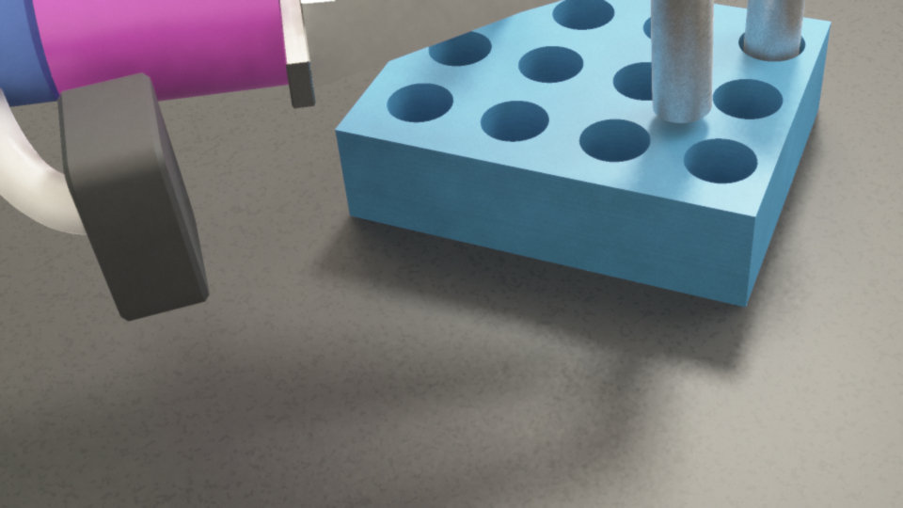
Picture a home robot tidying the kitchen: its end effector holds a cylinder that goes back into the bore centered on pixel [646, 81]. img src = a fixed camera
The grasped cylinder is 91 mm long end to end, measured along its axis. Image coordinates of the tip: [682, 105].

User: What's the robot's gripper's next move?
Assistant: Swing the cylinder's top 2° right, pivoting on its tip. Move the cylinder 11.9 mm left and 21.2 mm farther from the camera. Then guide it straight in.
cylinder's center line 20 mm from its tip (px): [682, 53]
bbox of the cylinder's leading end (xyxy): [652, 88, 711, 122]
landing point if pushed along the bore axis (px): [681, 119]
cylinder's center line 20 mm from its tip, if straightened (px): [684, 53]
